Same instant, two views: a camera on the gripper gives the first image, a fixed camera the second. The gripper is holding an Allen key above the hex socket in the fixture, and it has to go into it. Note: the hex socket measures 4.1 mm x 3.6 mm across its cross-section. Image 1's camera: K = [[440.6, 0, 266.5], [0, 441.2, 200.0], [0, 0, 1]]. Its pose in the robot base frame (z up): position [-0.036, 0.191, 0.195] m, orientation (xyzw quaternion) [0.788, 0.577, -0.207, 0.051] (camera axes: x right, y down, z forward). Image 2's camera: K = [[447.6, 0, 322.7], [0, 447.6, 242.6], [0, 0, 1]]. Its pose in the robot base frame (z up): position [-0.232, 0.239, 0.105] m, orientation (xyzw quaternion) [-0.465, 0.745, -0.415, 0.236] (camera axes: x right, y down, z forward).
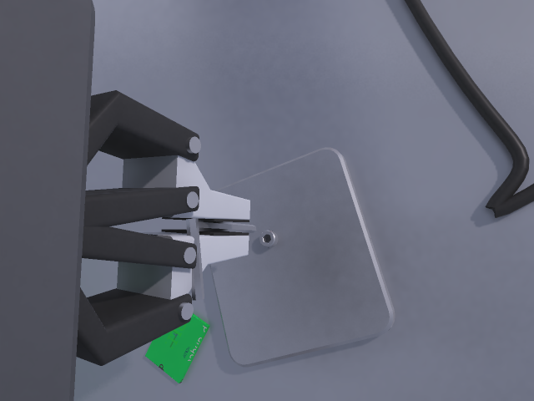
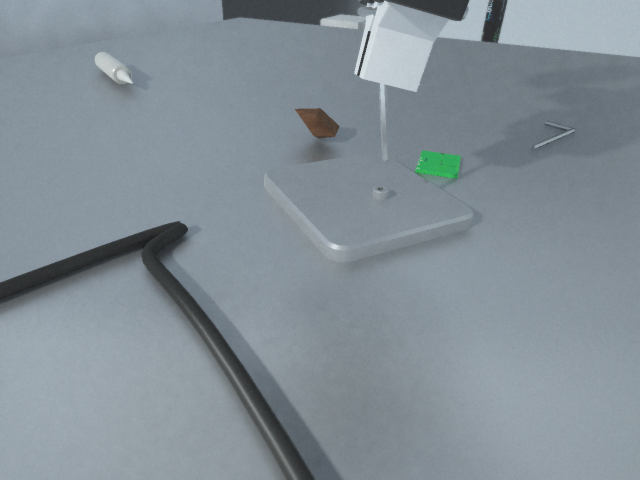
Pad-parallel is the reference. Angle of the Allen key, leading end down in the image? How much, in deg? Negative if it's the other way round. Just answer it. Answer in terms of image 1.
2
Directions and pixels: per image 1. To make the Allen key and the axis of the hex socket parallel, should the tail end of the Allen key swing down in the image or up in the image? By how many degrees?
3° up
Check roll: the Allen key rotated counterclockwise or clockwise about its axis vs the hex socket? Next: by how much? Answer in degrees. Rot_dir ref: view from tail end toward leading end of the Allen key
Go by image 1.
Can't tell exactly from this view: somewhere between 34° clockwise and 2° clockwise. I'd look again from closer, or from another side.
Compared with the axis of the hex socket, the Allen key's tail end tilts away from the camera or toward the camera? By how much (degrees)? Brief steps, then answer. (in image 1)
Leading end at [252, 228]
50 mm back along its center line: [206, 225]
If it were straight, that would be at [187, 213]
The difference has a component of 20.1 px toward the camera
At about 2.72 px/mm, that's 20.1 / 2.72 = 7.4 mm
Its tail end leans asin(7.4 / 50) = 9° that way, so its leading end points away from the camera
So: 9° toward
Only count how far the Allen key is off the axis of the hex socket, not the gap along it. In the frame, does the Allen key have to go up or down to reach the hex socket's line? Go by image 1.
It has to go down in the frame.
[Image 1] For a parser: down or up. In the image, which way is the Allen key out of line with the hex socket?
up
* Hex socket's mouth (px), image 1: [266, 238]
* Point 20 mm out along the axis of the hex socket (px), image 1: [248, 234]
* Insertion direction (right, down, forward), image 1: [0.38, 0.16, 0.91]
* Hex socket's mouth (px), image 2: [381, 188]
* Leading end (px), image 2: [386, 160]
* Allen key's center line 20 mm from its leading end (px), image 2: [384, 115]
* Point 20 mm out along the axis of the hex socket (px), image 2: [385, 149]
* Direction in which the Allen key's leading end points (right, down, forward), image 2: [0.11, 0.86, 0.49]
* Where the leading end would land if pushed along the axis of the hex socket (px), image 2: [382, 191]
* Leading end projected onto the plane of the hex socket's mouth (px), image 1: [267, 232]
